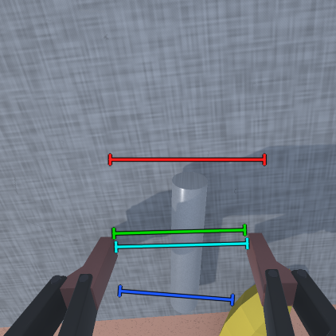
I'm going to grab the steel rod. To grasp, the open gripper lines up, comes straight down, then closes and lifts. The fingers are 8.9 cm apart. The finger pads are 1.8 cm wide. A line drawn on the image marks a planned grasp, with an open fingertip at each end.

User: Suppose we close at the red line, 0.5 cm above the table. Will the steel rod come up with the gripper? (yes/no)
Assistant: no
